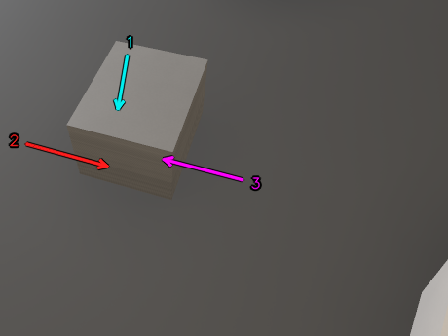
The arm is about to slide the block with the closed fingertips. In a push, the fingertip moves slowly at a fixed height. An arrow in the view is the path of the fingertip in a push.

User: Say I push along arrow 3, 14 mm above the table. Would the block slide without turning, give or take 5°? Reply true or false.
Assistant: false
